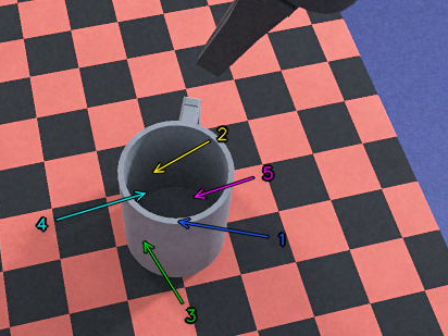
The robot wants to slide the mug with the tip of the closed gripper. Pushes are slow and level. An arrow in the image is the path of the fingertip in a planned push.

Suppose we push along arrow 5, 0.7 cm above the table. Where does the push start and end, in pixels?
From (253, 177) to (195, 196)

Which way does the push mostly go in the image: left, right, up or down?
left

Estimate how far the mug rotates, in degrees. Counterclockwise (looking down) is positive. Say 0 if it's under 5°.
8
